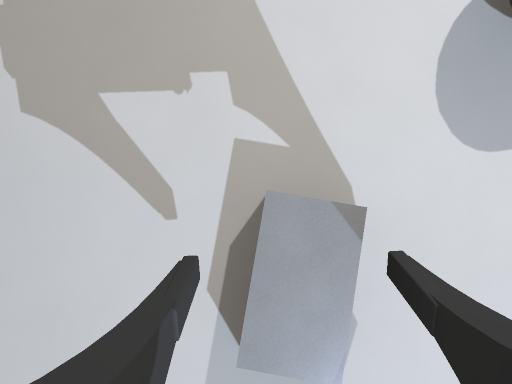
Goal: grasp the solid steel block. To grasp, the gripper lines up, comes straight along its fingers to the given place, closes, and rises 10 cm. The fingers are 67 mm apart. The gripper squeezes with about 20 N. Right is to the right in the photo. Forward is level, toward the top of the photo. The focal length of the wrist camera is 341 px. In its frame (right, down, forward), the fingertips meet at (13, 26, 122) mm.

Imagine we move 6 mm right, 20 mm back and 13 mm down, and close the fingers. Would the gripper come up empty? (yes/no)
no

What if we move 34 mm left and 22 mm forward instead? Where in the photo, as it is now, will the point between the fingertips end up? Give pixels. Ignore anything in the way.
(198, 203)

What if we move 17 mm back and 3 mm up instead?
(294, 314)
